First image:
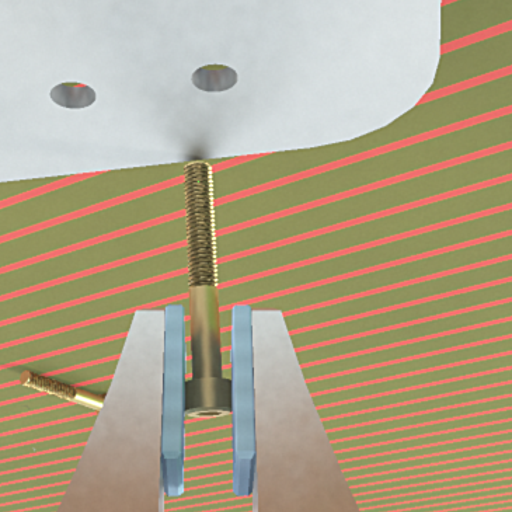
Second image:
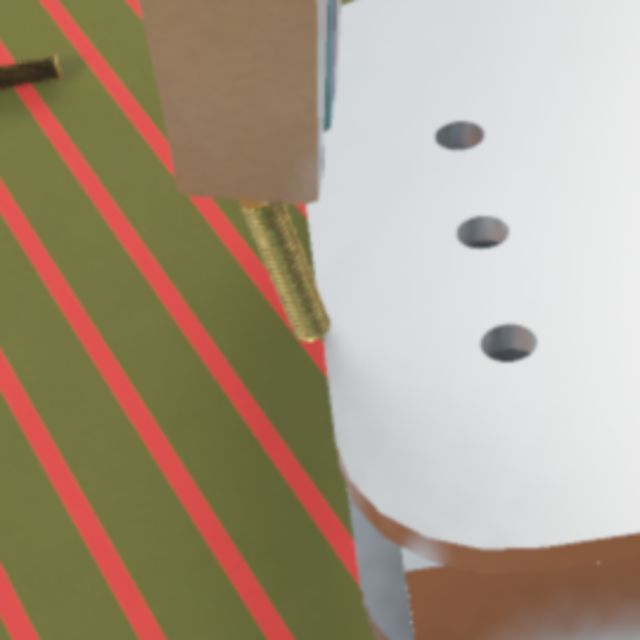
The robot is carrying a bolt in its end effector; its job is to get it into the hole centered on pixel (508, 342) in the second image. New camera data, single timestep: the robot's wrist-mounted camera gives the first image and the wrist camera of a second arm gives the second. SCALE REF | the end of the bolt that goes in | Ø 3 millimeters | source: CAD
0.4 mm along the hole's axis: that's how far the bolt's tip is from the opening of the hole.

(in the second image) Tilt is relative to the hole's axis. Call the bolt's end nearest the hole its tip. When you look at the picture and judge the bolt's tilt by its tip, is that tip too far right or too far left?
The tip is too far right.
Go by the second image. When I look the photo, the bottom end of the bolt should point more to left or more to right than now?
left
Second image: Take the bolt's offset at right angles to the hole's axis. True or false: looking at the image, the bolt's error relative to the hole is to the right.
False
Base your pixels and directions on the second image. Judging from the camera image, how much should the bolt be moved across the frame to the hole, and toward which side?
15 mm toward the right
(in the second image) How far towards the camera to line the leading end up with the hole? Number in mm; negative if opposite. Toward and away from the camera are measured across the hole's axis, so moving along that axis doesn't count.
4
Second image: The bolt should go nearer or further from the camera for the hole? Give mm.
Nearer, 4 mm.
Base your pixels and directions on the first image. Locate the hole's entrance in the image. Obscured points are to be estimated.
(214, 78)
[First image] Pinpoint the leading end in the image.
(197, 166)
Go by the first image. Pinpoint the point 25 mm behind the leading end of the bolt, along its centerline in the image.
(208, 411)
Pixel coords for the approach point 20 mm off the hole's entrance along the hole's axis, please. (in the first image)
(220, 274)
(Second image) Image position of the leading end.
(313, 328)
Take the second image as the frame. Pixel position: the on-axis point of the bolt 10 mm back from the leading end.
(272, 229)
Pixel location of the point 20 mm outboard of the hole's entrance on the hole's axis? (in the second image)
(494, 123)
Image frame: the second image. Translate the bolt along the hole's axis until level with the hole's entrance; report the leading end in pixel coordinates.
(313, 332)
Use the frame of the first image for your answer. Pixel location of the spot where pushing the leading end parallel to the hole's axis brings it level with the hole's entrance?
(197, 163)
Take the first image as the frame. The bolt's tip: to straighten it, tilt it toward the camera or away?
Away, by 10°.
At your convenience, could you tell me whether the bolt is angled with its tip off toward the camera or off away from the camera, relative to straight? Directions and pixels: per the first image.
Toward
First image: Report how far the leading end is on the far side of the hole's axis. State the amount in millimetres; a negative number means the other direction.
15
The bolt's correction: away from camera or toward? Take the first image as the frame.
Toward the camera.
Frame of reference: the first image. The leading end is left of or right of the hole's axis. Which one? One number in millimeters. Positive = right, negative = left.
-2
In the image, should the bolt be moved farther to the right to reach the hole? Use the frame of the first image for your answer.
Yes
